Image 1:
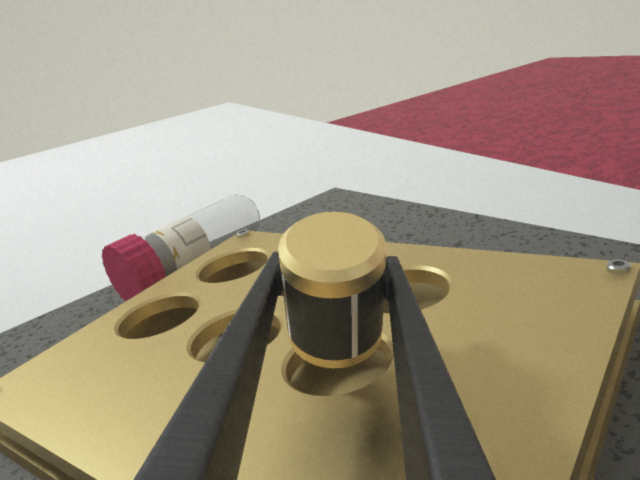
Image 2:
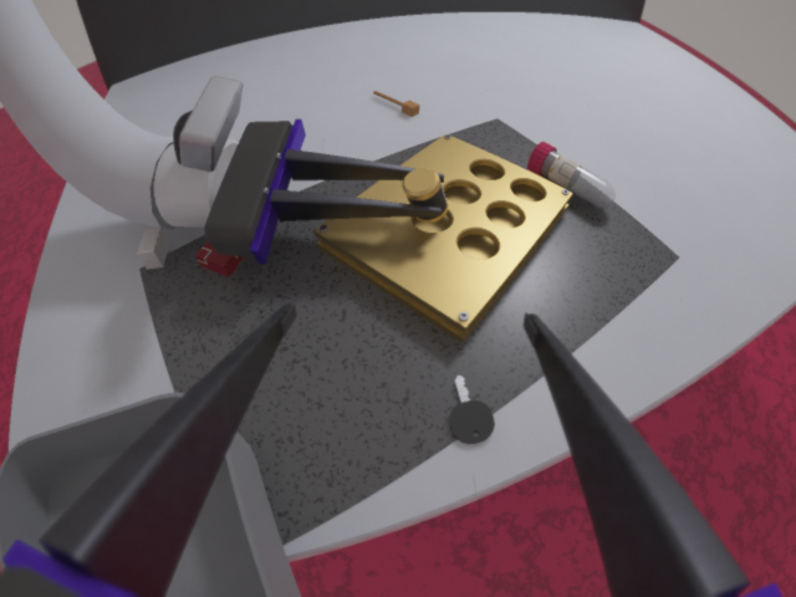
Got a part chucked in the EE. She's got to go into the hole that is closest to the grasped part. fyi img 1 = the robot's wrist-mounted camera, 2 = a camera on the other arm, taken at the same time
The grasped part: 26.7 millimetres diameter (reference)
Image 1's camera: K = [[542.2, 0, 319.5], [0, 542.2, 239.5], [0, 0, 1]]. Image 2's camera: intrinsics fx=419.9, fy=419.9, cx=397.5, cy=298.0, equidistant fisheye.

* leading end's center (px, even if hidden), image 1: [335, 334]
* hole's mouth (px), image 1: [337, 357]
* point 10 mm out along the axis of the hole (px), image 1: [330, 329]
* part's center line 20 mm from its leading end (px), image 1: [333, 284]
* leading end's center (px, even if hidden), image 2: [431, 210]
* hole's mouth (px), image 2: [432, 217]
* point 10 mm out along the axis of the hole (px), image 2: [433, 208]
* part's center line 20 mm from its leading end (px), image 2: [425, 193]
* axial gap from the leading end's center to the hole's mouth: 8.5 mm
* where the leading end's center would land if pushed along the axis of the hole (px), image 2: [431, 218]
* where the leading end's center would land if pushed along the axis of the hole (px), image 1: [340, 359]

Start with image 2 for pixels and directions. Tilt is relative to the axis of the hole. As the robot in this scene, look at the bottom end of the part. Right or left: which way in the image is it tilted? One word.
right

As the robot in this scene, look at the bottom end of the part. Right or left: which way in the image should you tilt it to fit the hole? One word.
left

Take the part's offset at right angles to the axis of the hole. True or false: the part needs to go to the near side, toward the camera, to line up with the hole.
False

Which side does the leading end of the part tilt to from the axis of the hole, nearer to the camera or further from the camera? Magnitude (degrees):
further, 9.9°

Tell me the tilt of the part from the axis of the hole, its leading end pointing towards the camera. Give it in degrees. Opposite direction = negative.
-9.9

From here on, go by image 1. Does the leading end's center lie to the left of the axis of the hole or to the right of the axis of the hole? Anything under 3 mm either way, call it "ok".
ok
